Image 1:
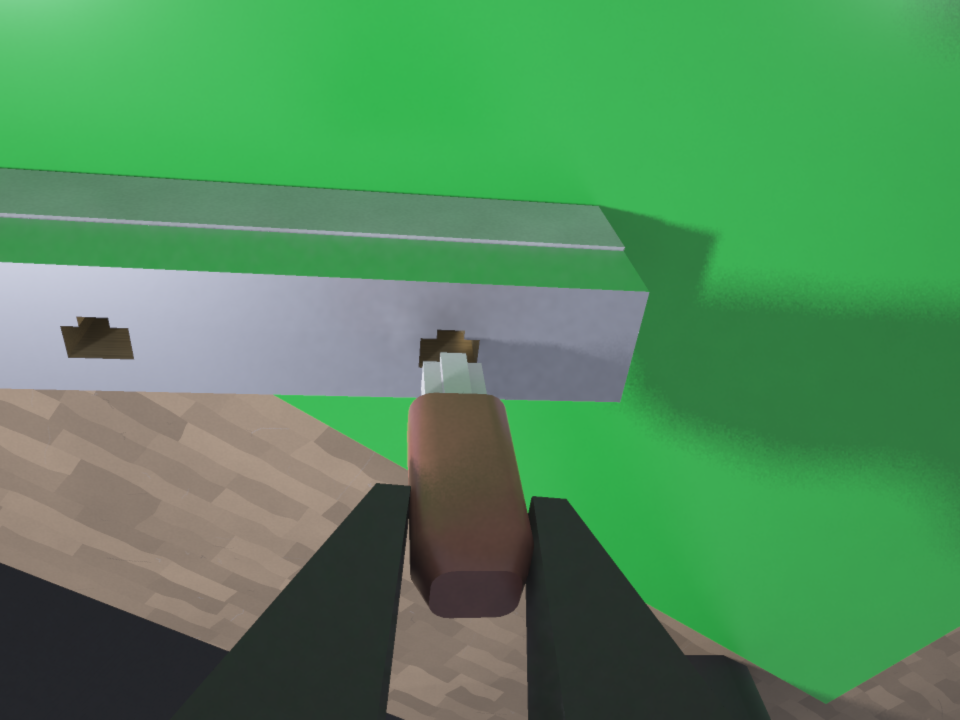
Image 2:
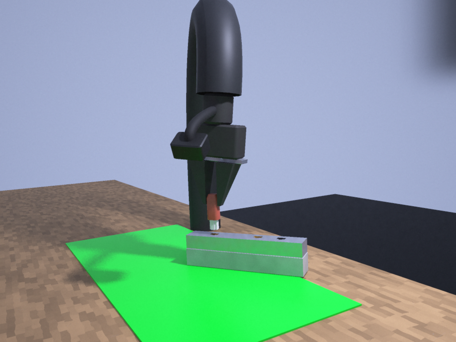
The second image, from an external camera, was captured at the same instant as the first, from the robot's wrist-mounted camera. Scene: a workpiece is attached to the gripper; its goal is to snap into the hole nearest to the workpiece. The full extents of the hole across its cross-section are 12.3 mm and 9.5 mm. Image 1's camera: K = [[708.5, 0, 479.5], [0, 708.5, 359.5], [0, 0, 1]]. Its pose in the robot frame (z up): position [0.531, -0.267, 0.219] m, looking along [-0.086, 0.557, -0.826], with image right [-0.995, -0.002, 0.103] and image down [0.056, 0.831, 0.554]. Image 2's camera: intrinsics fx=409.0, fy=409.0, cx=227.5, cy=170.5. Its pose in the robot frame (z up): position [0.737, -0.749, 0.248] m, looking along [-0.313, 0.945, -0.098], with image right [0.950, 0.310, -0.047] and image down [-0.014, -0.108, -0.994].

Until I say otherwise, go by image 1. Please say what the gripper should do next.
It's lined up and straight, so slide it straight in.
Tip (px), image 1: (450, 375)
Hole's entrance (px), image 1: (448, 354)
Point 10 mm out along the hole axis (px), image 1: (452, 381)
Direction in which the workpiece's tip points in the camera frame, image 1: [-0.10, -0.55, 0.83]
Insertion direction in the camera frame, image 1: [-0.10, -0.55, 0.83]
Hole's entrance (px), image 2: (214, 234)
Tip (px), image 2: (214, 229)
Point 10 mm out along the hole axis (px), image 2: (214, 227)
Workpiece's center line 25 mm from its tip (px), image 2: (213, 212)
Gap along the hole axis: 7.4 mm
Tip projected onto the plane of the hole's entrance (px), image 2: (214, 233)
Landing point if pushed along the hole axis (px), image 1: (448, 354)
